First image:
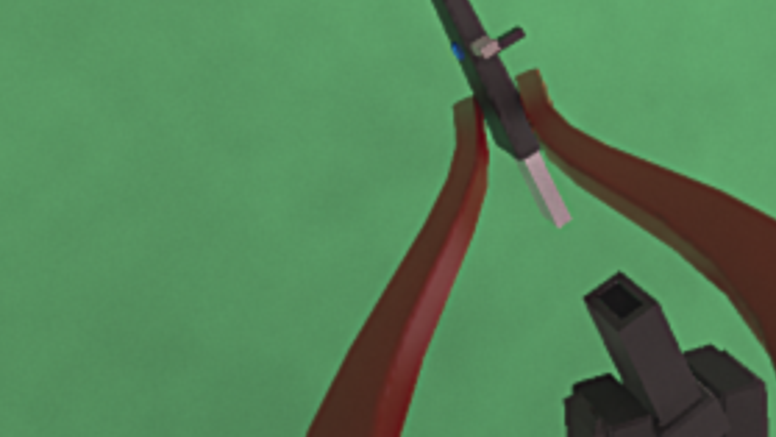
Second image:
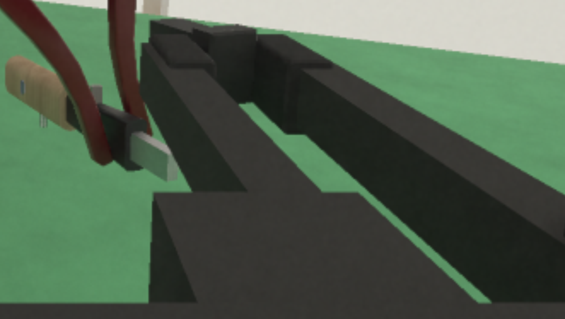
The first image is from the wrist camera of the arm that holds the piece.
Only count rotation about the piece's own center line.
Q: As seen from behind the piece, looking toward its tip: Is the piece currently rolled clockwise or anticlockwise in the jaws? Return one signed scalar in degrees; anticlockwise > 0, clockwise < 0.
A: 19.6
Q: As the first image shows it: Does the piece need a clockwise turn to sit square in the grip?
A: Yes
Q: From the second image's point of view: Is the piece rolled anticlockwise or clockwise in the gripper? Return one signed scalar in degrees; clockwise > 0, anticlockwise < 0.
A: 19.6
